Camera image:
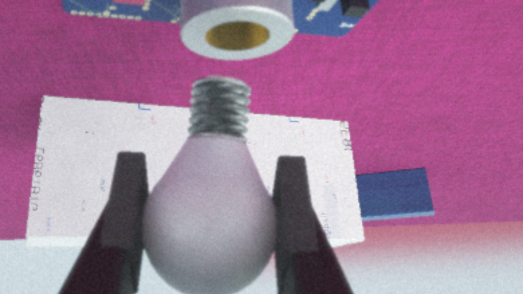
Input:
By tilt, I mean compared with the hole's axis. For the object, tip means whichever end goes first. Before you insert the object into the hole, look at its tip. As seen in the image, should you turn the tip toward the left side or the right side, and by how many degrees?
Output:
The left side, 7 degrees
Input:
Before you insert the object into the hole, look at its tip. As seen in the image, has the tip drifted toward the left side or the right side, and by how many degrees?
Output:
The right side, 7 degrees
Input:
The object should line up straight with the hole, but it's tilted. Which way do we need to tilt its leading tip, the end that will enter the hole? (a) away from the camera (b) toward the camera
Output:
a
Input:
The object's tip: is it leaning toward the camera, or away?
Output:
toward
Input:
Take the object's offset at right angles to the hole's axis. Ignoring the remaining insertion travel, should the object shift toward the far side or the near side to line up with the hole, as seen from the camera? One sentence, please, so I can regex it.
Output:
It should shift toward the near side.
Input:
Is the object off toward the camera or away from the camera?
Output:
away from the camera
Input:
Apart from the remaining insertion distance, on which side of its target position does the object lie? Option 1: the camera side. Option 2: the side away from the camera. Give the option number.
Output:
2
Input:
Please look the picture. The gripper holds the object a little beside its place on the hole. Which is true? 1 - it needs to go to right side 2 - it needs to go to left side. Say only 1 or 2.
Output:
1
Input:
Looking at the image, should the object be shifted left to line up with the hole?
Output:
No
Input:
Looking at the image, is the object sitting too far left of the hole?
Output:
Yes
